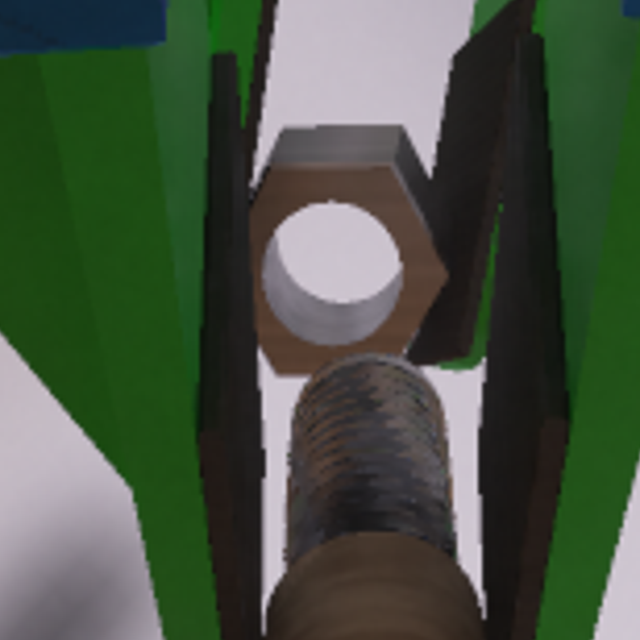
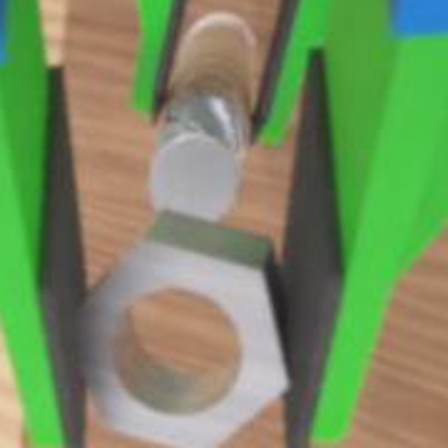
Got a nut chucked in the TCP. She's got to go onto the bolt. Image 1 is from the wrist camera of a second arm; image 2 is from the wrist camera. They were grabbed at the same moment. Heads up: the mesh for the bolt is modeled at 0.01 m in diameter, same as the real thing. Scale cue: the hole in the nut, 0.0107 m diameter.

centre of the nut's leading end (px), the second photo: (192, 315)

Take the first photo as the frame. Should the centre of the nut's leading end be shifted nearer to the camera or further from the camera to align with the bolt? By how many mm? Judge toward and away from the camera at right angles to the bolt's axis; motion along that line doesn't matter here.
3 mm nearer

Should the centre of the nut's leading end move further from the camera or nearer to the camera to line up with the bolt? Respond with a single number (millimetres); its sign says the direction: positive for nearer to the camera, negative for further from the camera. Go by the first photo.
3
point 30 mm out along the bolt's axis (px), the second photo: (172, 281)
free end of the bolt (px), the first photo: (367, 425)
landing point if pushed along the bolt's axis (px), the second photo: (207, 214)
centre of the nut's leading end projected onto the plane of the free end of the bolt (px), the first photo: (329, 465)
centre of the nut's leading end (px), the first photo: (331, 276)
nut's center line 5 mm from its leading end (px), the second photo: (183, 337)
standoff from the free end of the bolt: 30 mm
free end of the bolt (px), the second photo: (192, 184)

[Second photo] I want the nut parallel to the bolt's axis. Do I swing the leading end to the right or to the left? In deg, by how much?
6 deg left

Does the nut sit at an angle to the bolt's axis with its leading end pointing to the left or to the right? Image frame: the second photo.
right
